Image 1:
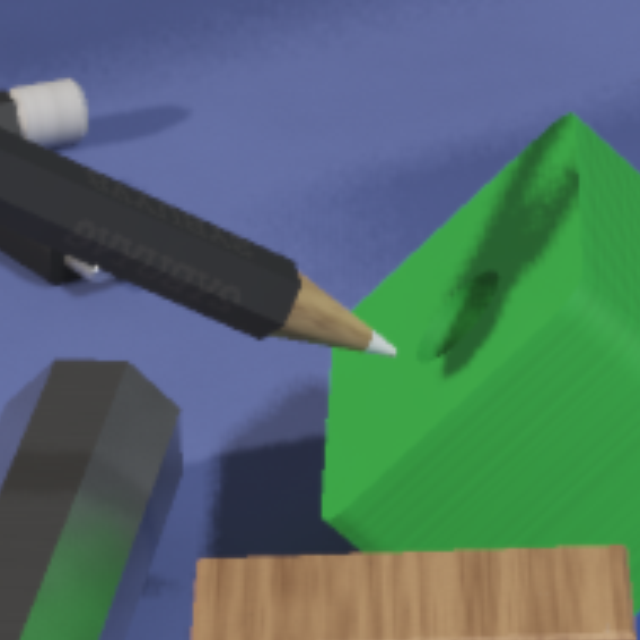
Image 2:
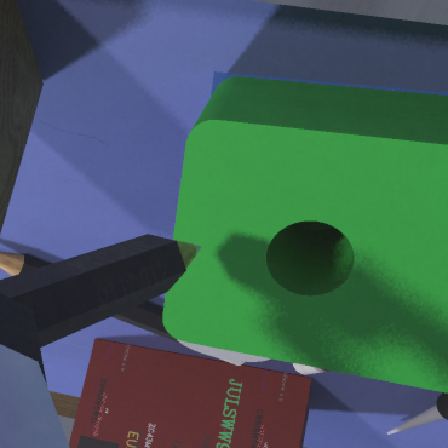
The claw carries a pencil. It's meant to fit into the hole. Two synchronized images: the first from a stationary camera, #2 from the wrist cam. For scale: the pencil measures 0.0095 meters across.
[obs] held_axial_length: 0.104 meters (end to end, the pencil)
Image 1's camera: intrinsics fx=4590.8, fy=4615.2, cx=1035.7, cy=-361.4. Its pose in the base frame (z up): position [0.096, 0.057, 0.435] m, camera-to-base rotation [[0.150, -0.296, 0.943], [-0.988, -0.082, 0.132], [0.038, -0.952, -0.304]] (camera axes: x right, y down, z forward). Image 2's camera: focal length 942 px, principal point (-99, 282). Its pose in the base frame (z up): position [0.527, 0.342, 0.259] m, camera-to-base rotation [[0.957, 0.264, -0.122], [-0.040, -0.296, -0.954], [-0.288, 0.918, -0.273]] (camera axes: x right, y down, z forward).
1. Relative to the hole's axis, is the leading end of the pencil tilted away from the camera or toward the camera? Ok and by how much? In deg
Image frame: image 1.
Away, 11°

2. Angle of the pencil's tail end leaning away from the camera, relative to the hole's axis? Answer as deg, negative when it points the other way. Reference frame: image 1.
-11

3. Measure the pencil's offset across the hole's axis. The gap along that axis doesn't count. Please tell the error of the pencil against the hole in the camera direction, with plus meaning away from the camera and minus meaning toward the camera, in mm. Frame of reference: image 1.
-15.7 mm

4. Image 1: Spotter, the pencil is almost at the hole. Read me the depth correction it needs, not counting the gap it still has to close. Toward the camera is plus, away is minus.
-15.7 mm

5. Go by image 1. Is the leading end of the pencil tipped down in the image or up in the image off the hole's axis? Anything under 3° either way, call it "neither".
Up

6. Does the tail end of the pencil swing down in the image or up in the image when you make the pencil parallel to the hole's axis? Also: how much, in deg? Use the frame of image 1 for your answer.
Up, 15°
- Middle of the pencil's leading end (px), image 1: (394, 353)
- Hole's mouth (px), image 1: (457, 316)
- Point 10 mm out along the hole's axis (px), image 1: (396, 262)
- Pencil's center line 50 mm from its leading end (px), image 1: (19, 185)
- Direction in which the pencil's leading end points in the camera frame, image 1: [0.74, 0.44, 0.51]
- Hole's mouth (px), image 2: (309, 258)
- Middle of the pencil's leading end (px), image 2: (198, 247)
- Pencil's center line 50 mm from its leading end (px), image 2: (45, 304)
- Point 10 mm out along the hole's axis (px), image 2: (306, 282)
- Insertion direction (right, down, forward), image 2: [0.41, -0.39, 0.82]
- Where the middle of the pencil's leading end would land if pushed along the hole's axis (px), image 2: (204, 231)
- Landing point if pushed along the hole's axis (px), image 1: (444, 396)

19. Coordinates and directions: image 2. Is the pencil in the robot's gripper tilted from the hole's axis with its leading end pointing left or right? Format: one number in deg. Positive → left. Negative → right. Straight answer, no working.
-16

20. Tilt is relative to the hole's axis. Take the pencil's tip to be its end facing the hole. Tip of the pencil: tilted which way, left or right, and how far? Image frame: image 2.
16° to the right
